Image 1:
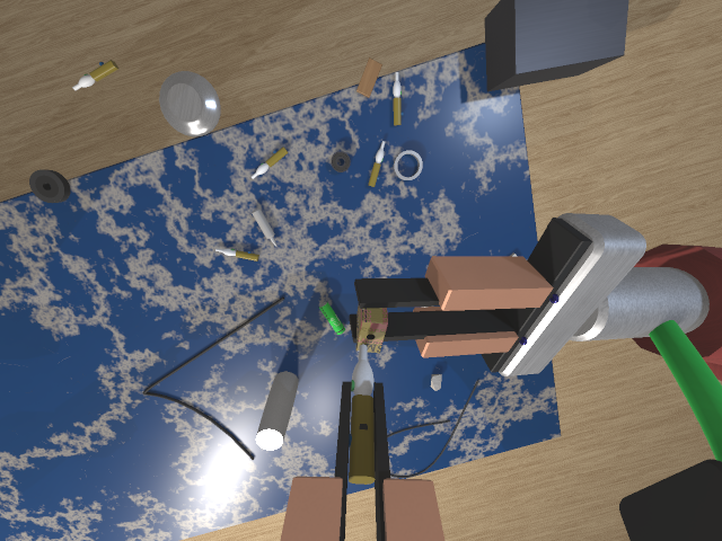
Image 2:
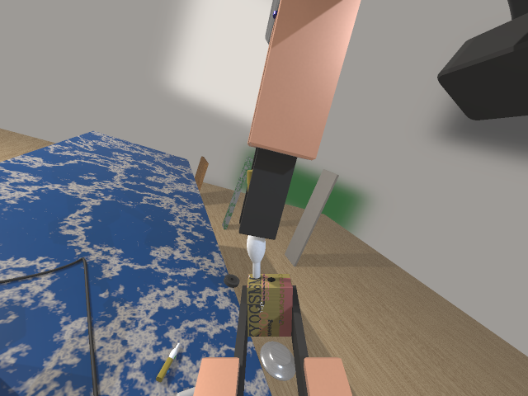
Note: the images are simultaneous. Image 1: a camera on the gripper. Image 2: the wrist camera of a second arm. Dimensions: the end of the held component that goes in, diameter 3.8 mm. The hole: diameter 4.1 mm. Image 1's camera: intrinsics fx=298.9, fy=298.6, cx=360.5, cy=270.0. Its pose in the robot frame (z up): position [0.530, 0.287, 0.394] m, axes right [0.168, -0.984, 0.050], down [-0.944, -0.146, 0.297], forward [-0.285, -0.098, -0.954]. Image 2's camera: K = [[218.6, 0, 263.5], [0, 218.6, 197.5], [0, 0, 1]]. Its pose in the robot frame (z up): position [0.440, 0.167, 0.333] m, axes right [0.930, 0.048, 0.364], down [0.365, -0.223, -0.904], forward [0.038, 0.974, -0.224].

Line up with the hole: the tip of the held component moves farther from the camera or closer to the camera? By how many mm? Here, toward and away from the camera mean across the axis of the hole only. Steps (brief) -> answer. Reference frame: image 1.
Image 1: tip at (363, 346), hole at (370, 337)
Image 2: tip at (256, 276), hole at (271, 279)
Let g be the gap along the axis, d the offset away from image 1's camera, and s the offset to the right in image 1
s ≈ -3.7 mm
In image 1 it looks 4.6 mm out along the axis: 0.78 g + 0.63 d + 0.01 s = 4.6
In image 2 it looks -7.7 mm across the axis (right is positive): -0.98 d + 0.18 s = -7.7
Solving: g = 0.1 mm, d = 7.2 mm
Answer: closer, 7.2 mm

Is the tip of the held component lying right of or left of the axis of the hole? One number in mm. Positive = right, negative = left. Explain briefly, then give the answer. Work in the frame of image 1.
Tip at (363, 346), hole at (370, 337)
Gap along the axis ≈ 0.1 mm
Pushed straight in, it lands at (363, 346)
Its miss has a component of 7.8 px left
Scale that way ≈ 2.13 px/mm
Offset = 7.8 / 2.13 = 3.7 mm
Answer: -3.7

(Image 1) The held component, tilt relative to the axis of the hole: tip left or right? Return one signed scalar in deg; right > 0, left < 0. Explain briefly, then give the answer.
Tip at (363, 346)
50 mm back along its center line: (361, 465)
If it were straight, that would be at (361, 465)
The difference has a component of 0.0 px right
At about 2.9 px/mm, that's 0.0 / 2.9 = 0.0 mm
Its back end leans asin(0.0 / 50) = 0° that way
Answer: 0
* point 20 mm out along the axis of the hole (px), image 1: (371, 375)
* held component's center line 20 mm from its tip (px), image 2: (256, 240)
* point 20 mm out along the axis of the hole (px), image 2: (271, 242)
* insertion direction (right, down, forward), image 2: [0.00, 0.97, 0.22]
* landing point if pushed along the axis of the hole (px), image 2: (256, 276)
